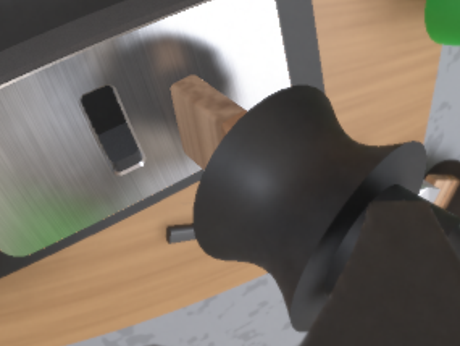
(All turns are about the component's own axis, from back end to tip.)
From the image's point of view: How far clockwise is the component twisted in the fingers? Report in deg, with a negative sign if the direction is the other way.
6
